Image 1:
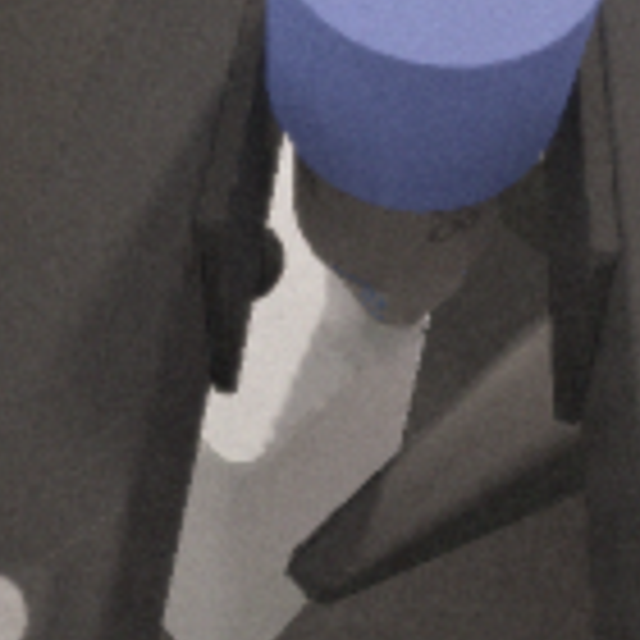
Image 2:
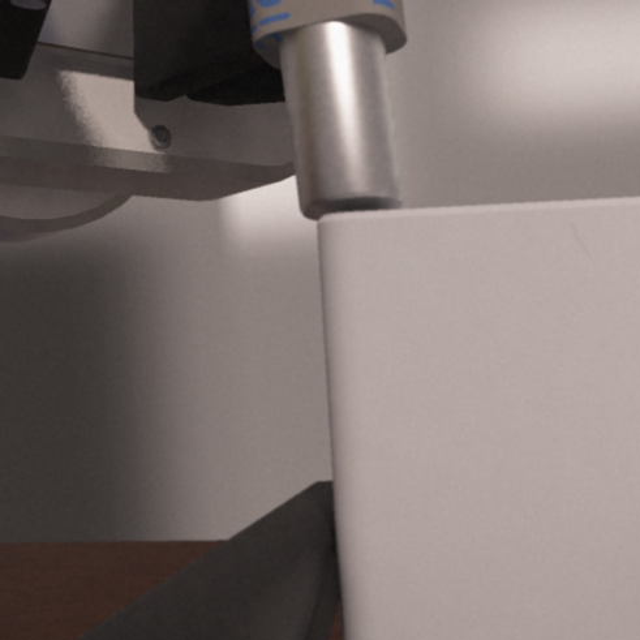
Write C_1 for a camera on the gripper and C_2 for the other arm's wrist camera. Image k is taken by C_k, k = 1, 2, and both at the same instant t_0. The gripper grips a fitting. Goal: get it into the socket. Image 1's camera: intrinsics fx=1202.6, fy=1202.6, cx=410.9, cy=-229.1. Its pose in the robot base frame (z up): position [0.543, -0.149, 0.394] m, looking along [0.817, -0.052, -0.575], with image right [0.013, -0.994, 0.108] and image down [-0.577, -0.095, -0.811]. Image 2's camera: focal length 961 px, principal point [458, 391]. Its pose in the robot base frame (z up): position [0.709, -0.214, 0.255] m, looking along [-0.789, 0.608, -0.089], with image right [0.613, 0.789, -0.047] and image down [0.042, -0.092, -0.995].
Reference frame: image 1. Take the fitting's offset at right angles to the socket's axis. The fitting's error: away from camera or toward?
Toward the camera.

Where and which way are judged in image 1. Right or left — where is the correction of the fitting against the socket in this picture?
Left

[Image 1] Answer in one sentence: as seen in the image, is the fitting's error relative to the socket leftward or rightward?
Its error is rightward.

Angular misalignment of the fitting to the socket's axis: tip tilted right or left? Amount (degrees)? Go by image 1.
Right, 1°

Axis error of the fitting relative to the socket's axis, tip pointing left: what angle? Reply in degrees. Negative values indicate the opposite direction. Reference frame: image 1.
-1

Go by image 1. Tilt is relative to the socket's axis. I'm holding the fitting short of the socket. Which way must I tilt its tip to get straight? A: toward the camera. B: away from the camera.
A
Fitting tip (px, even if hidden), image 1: [373, 316]
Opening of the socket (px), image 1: [234, 259]
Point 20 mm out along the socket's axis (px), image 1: [241, 149]
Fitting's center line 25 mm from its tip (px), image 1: [391, 213]
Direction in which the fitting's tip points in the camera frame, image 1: [-0.09, 0.72, 0.69]
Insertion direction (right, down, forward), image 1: [-0.12, 0.82, 0.56]
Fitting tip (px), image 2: [352, 209]
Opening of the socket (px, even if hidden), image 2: [504, 215]
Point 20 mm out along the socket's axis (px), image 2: [496, 36]
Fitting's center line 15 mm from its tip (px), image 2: [335, 76]
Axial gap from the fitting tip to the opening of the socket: 1.1 mm
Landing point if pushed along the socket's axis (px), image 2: [353, 219]
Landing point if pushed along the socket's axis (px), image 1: [372, 321]
